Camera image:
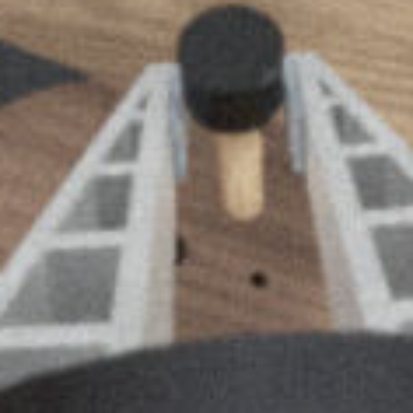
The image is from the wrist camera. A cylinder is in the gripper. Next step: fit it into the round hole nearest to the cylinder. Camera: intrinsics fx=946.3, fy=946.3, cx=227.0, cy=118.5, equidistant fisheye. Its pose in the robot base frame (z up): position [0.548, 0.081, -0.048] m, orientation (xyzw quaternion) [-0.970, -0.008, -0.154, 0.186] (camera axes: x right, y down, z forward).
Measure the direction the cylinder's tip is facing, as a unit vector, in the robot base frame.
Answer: [0.34, -0.13, -0.93]
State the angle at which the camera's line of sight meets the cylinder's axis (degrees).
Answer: 24
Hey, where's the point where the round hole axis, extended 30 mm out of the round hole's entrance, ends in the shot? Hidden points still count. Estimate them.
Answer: [210, 211]
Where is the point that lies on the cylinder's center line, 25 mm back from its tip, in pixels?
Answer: [237, 139]
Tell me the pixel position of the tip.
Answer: [242, 202]
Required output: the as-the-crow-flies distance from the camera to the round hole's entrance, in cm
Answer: 20.7 cm
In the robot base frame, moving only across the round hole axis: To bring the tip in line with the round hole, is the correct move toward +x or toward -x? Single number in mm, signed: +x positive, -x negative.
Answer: -4.3
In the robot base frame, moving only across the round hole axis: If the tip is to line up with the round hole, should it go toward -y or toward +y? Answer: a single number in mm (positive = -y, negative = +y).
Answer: 0.1
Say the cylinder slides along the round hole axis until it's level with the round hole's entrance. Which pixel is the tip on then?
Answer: [190, 248]
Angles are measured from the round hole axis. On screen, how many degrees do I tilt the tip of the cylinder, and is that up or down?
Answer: 7°, up
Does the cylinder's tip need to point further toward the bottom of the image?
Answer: No
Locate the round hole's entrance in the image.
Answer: [171, 248]
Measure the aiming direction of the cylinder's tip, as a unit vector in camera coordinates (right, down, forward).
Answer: [0.05, 0.48, 0.87]
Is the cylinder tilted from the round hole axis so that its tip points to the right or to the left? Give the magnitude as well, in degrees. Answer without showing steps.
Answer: 20° right
